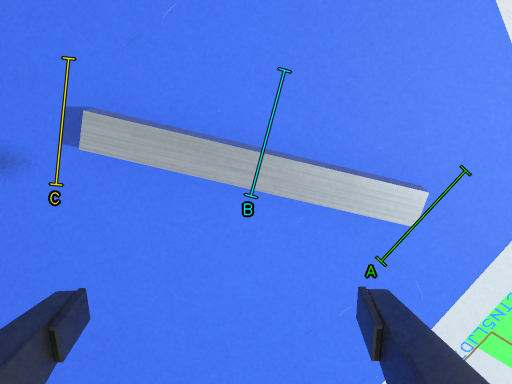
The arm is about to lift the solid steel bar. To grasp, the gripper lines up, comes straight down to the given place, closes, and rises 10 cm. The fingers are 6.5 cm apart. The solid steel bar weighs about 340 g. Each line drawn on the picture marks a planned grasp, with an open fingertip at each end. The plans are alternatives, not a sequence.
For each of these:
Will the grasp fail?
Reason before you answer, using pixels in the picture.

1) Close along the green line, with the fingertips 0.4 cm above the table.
Open fingertips: (381, 261) and (465, 170)
Way in: clear.
The fingers overlap it by 0.8 cm from their tips.
They only catch its edge, so the first finger pushes it aside.
Answer: Yes.

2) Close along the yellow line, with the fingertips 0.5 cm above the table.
Open fingertips: (56, 184) and (68, 58)
Way in: clear.
Between the pads: nothing. They close 0.8 cm to the side of it.
Answer: Yes.
